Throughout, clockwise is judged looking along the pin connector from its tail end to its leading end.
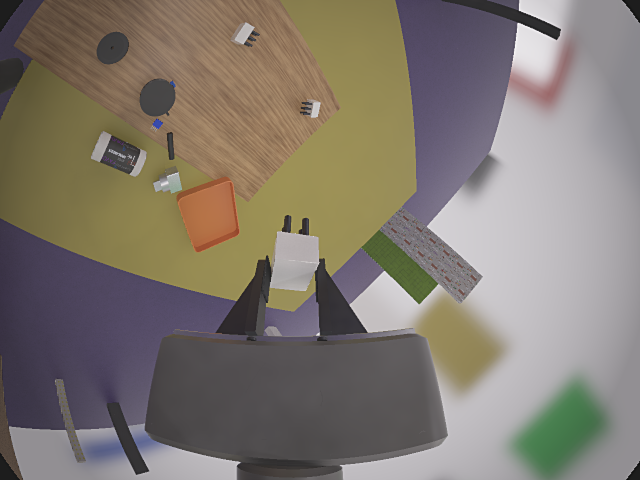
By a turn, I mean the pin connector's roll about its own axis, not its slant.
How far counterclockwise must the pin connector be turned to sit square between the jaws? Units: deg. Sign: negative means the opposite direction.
14.8
